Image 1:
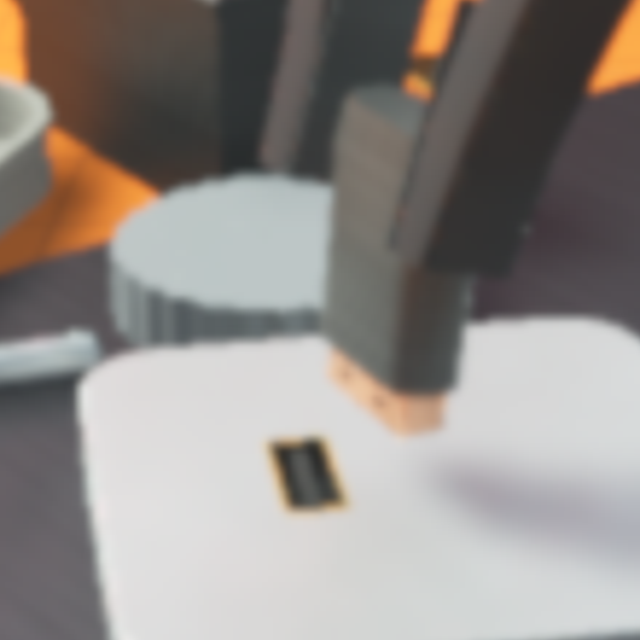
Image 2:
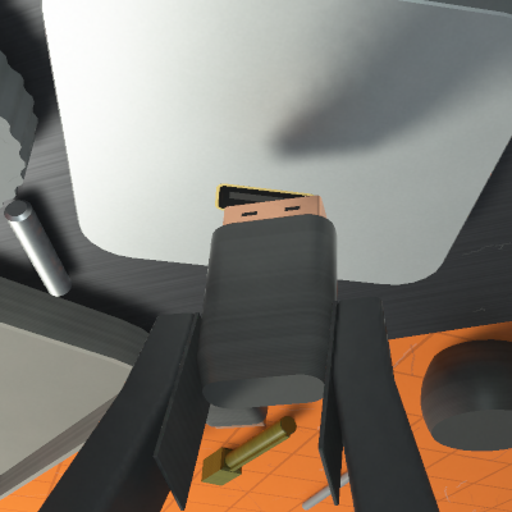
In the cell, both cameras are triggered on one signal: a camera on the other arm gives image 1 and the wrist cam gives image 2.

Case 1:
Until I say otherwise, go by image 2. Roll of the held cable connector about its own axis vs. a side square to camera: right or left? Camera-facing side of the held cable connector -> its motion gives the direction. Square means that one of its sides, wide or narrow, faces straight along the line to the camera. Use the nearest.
Left
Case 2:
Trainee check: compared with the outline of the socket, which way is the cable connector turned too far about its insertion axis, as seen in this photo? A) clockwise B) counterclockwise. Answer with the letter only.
B
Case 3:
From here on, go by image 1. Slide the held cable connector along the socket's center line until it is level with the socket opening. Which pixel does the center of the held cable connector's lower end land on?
(384, 473)
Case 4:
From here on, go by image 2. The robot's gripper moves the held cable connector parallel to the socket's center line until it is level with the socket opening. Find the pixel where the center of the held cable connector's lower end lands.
(278, 172)
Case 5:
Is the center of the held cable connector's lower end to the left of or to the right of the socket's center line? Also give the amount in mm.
Right, 2 mm
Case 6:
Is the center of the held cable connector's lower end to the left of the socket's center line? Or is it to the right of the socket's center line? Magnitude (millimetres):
Right, 2 mm
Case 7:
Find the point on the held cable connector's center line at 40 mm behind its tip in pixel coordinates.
(264, 388)
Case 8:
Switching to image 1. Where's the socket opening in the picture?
(306, 474)
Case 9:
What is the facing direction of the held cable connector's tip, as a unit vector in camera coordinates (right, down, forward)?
[-0.09, 0.91, 0.39]
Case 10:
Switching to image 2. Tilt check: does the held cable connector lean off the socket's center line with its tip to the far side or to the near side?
Far side
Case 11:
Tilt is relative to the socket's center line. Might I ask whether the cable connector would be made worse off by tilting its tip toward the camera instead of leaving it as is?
No
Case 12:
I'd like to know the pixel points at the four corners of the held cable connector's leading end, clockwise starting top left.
(223, 206), (320, 193), (327, 218), (233, 230)
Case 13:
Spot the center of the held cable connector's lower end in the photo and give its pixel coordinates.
(275, 212)
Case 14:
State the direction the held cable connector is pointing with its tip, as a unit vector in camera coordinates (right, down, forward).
[0.02, -0.81, 0.58]
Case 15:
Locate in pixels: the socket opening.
(265, 202)
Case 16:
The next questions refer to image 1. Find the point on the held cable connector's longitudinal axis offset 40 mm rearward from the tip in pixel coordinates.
(412, 118)
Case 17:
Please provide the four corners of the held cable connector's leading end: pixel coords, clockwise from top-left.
(323, 378), (370, 370), (446, 431), (399, 440)
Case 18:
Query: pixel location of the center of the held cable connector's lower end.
(384, 404)
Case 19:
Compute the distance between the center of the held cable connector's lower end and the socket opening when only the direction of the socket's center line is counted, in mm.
10 mm
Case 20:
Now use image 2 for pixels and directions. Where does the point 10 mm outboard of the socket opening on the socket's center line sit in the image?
(262, 239)
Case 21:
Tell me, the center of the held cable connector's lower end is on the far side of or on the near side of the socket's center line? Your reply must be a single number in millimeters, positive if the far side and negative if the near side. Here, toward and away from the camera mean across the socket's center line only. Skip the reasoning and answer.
-10
